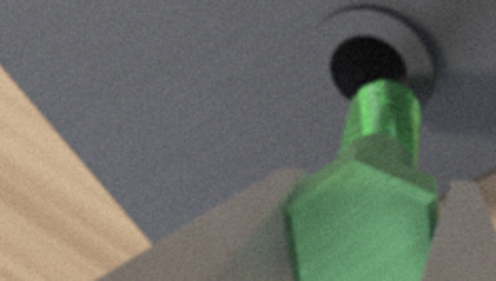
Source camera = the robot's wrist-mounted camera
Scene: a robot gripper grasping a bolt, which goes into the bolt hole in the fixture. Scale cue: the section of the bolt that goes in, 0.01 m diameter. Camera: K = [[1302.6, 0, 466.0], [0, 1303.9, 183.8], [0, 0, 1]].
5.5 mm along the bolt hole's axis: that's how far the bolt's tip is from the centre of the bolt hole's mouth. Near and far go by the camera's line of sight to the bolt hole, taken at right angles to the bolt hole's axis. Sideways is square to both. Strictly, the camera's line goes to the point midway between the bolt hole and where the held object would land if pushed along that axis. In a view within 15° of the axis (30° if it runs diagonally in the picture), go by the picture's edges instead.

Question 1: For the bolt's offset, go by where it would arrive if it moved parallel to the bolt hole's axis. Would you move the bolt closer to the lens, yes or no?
Yes
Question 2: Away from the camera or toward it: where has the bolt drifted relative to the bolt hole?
Away from it
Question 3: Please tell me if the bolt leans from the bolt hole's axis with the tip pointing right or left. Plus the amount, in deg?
Left, 5°
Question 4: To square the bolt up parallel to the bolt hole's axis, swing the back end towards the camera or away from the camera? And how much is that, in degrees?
Away, 16°
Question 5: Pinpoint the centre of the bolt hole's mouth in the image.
[368, 72]
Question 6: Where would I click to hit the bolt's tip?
[385, 113]
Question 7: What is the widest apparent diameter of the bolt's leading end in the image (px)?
69 px
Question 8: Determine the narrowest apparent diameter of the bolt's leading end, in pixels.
66 px
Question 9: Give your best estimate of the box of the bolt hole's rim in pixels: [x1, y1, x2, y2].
[329, 35, 407, 108]
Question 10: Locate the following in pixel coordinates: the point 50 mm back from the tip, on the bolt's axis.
[364, 244]
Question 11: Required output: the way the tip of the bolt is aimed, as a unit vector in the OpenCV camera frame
[-0.02, -0.32, 0.95]
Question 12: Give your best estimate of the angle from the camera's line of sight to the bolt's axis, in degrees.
16°
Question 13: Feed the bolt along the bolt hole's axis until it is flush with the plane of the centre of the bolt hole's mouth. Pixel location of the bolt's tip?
[395, 96]
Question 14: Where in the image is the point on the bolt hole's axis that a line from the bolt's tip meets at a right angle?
[358, 88]
